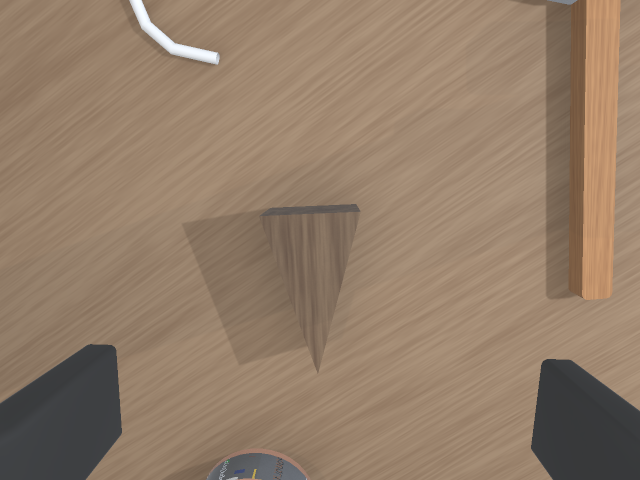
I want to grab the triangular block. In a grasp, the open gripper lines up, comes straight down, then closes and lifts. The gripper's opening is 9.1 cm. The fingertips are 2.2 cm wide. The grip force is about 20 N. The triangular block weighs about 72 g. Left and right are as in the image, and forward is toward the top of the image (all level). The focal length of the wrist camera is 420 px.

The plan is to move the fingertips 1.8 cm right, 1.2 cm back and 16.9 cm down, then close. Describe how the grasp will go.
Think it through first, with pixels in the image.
Open fingertips: (285, 264) and (432, 268)
Their height above the table: 2.1 cm
Way in: a finger hits the triangular block at (278, 254).
Answer: A finger hits the triangular block on the way in.

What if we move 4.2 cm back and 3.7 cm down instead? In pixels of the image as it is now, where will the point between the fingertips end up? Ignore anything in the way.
(326, 456)

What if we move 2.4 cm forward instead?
(325, 295)

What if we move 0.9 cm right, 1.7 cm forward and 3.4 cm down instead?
(359, 281)

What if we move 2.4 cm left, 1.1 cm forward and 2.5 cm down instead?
(239, 312)
